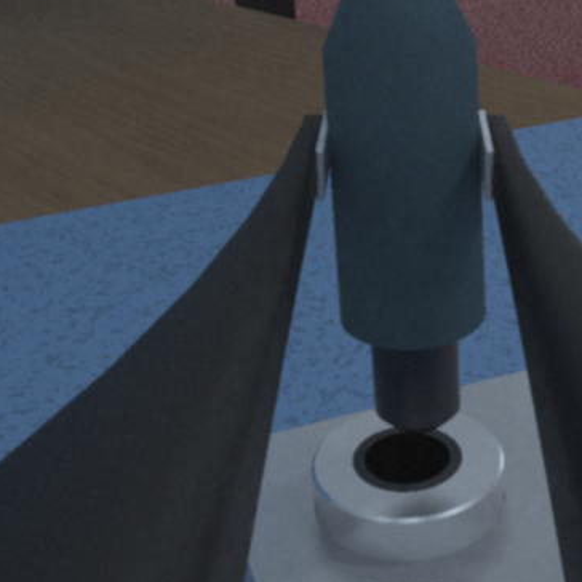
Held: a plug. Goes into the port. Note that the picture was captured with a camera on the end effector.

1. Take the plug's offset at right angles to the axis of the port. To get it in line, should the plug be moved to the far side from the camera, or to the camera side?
To the far side from the camera, 2 mm.
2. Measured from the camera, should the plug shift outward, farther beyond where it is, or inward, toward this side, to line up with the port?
Outward
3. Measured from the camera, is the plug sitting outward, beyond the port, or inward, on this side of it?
Inward
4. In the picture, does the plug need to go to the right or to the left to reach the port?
It needs to go to the left.
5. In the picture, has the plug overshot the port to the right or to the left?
It has overshot to the right.
